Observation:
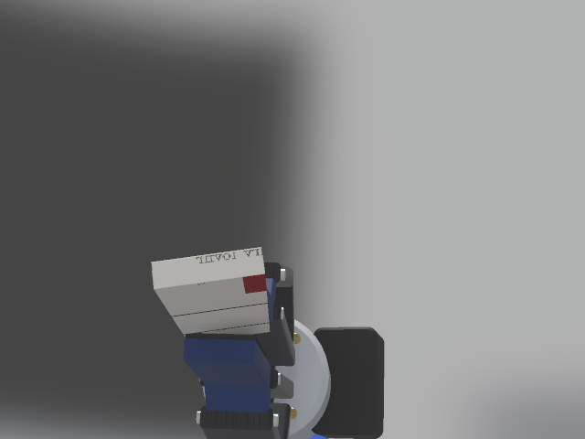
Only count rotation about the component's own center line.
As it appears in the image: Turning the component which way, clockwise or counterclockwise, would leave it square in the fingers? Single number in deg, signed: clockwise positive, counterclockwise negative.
11
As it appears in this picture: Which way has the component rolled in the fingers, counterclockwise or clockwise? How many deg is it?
11° counterclockwise
